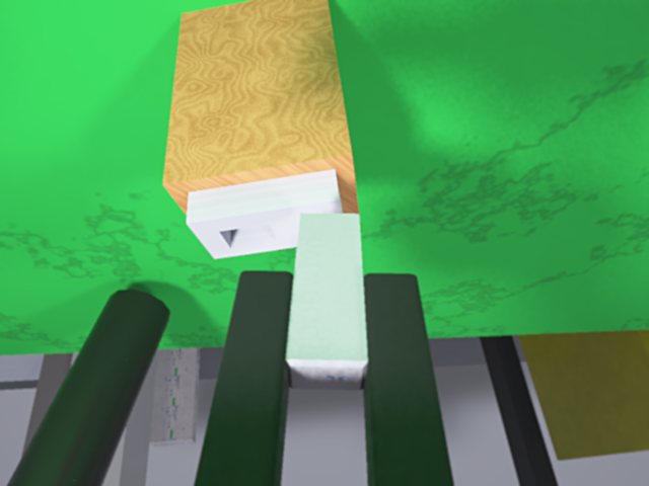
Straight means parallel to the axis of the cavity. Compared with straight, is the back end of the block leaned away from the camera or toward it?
Toward the camera

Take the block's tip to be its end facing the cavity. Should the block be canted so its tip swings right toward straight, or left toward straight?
Left

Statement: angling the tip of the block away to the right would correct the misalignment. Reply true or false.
false

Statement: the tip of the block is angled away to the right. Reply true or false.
true

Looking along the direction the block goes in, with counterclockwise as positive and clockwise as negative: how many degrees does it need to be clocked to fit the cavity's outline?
9°

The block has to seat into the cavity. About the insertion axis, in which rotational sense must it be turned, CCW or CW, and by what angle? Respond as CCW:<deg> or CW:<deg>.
CCW:9

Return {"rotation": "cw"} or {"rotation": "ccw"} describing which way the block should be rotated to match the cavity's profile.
{"rotation": "ccw"}

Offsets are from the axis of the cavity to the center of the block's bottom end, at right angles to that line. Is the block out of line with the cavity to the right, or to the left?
right

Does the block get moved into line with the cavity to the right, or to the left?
left

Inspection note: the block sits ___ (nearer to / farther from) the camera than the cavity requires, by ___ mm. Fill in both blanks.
Nearer to, 33 mm

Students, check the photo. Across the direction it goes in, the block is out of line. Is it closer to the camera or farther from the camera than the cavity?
Closer

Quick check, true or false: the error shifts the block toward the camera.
True
